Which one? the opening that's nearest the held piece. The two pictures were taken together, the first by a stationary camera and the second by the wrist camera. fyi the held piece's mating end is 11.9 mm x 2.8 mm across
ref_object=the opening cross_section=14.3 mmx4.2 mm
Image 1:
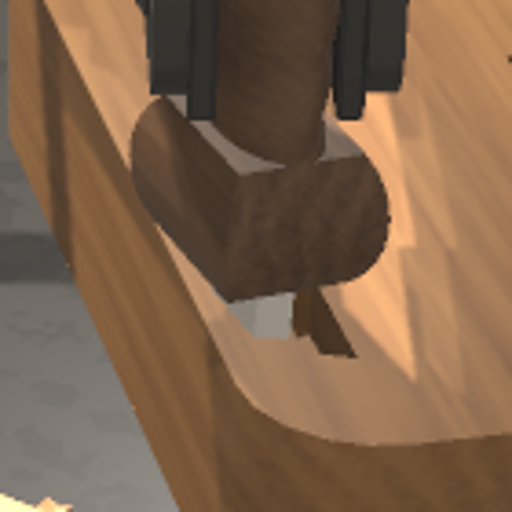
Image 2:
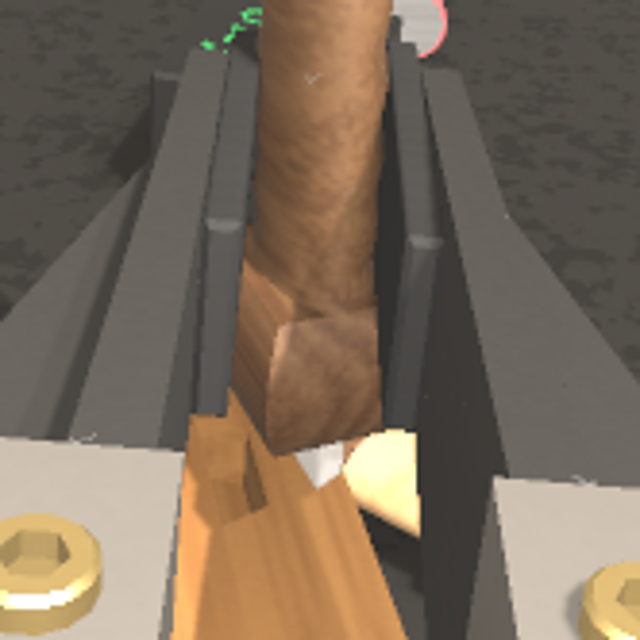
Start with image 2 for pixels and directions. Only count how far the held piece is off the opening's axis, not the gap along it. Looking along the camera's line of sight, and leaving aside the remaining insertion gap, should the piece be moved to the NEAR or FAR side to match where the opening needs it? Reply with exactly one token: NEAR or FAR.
NEAR

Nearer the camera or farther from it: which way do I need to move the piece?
Nearer the camera.

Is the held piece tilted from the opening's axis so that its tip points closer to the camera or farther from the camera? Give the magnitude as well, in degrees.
farther, 1°

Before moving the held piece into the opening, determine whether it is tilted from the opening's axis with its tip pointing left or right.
right

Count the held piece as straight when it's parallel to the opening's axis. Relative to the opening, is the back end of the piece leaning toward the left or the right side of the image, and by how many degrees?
Toward the left side, 2 degrees

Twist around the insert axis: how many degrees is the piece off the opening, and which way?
10°, counterclockwise
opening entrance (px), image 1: (312, 319)
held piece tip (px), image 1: (245, 310)
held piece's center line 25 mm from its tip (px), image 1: (271, 49)
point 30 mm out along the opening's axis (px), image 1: (335, 7)
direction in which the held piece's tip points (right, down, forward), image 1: [-0.02, 0.78, 0.63]
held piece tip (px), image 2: (305, 445)
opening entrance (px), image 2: (232, 468)
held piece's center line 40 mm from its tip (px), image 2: (322, 13)
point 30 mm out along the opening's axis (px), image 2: (251, 154)
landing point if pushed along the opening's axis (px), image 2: (303, 462)
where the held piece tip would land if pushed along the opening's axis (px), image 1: (244, 327)
